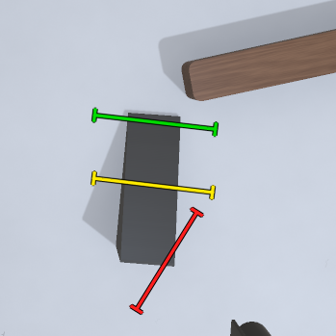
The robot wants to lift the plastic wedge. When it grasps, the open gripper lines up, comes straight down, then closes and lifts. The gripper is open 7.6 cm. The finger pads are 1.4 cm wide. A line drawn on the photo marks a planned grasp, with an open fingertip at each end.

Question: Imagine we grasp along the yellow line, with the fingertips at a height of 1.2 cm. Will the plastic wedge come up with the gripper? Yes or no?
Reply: Yes
